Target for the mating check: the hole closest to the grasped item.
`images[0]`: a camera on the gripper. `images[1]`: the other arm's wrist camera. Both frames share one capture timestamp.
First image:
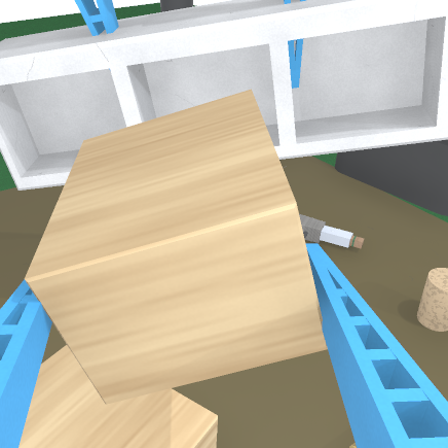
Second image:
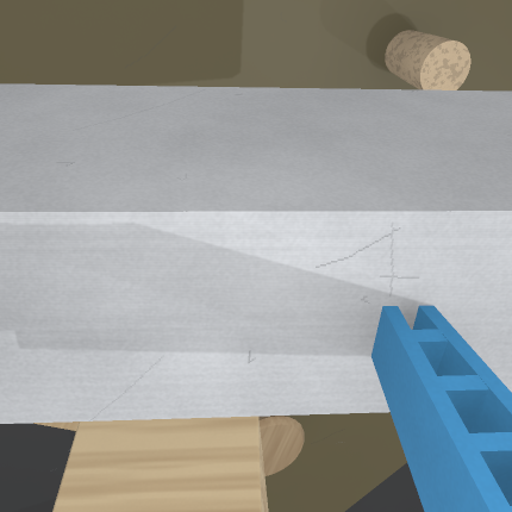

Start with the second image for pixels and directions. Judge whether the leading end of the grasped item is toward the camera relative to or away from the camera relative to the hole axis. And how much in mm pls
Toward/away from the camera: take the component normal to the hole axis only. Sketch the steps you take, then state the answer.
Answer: The second image: leading end at [160, 463], hole at [166, 317]
The first image: leading end at [186, 170], hole at [206, 107]
Let g be the gap along the axis, d the offset away from the second image's camera, and s the offset to the right in the second image
s ≈ -1.8 mm
In the second image it looks 42.9 mm out along the axis: 0.77 g - 0.64 d - 0.01 s = 42.9
In the first image it looks 22.9 mm out along the axis: 0.36 g + 0.84 d - 0.4 s = 22.9
Solving: g = 57.2 mm, d = 1.9 mm
So: away, 1.9 mm
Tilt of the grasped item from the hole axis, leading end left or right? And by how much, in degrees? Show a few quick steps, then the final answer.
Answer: Leading end at [160, 463]
10 mm back along its center line: [165, 485]
If it were straight, that would be at [160, 485]
The difference has a component of 4.8 px right
At about 3.28 px/mm, that's 4.8 / 3.28 = 1.5 mm
Its tail end leans asin(1.5 / 10) = 9° that way, so its leading end points left
So: left, 9 deg
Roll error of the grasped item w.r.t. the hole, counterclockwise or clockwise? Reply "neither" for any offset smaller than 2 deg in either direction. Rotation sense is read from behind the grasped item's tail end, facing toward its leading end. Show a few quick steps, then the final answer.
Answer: Across its leading end, its midline runs from [66, 467] to [257, 460]
Matched to the hole, that would run from [64, 476] to [256, 450]
So it's rolled about 6° counterclockwise
So: counterclockwise
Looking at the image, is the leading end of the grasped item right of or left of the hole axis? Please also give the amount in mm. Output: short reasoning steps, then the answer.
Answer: Leading end at [160, 463], hole at [166, 317]
Gap along the axis ≈ 57.5 mm
Pushed straight in, it lands at [159, 312]
Its miss has a component of 7.2 px left
Scale that way ≈ 4.05 px/mm
Offset = 7.2 / 4.05 = 1.8 mm
So: left, 1.8 mm
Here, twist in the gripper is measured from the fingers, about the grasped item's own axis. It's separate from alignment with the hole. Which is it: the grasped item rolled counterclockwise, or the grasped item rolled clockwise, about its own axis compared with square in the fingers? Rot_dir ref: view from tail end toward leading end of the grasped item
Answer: counterclockwise
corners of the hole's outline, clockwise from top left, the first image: [126, 65], [269, 43], [279, 145], [152, 161]
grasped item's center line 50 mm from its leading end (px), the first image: [187, 247]
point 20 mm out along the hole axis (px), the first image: [201, 124]
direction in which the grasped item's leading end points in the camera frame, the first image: [-0.07, -0.57, 0.82]
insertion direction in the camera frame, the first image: [0.07, -0.60, 0.80]
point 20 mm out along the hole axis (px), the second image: [166, 376]
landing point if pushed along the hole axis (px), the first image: [202, 112]
